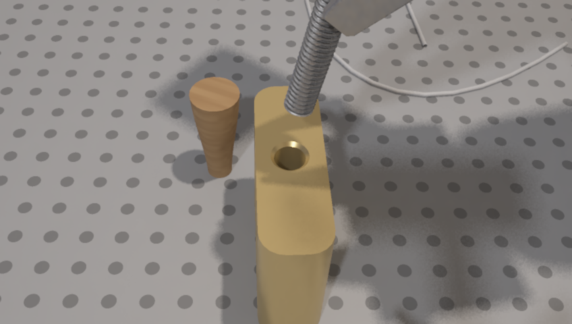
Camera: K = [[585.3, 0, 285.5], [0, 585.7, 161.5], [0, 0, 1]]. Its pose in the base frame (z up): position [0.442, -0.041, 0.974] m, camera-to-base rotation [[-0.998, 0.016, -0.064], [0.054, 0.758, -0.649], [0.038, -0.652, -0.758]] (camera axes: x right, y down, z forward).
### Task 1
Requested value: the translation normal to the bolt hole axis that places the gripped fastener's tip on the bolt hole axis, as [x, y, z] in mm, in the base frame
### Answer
[1.6, 0.2, 0.0]
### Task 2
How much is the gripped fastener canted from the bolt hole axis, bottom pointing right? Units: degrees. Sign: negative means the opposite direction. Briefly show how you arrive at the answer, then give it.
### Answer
Bottom at x=298, y=107
30 mm back along its center line: x=324, y=28
If it were straight, that would be at x=304, y=28
The difference has a component of 20.8 px right
At about 3.6 px/mm, that's 20.8 / 3.6 = 5.8 mm
Its top leans asin(5.8 / 30) = 11° that way, so its bottom points left
Answer: -11
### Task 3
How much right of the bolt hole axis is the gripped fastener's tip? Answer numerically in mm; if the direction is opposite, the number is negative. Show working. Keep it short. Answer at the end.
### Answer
Bottom at x=298, y=107, bolt hole at x=290, y=155
Gap along the axis ≈ 23.1 mm
Pushed straight in, it lands at x=294, y=155
Its miss has a component of 4.6 px right
Scale that way ≈ 2.9 px/mm
Offset = 4.6 / 2.9 = 1.6 mm
Answer: 1.6
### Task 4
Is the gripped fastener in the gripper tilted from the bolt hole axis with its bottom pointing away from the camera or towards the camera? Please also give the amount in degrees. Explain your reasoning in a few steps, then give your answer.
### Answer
If it were straight, the gripped fastener would be seen about 46° from end-on
It's seen about 50° from end-on
Its top leans 50 - 46 = 4° away from the camera, so its bottom points towards the camera
Answer: 4 degrees towards
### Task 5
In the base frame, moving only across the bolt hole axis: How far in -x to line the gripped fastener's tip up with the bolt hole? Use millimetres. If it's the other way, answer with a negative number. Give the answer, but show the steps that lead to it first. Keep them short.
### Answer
Move right ≈ -1.6 mm, along [-0.99, 0.11, 0.00]
Move away from the camera ≈ -0.4 mm, along [-0.11, -0.99, 0.00]
x: -1.6 × -0.99 + -0.4 × -0.11 = 1.6 mm
Answer: -1.6
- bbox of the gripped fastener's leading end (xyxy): [283, 96, 312, 117]
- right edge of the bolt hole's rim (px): x=305, y=156
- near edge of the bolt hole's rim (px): x=289, y=168
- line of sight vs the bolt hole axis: 41 degrees
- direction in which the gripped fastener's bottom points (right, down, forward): [-0.23, 0.66, 0.71]
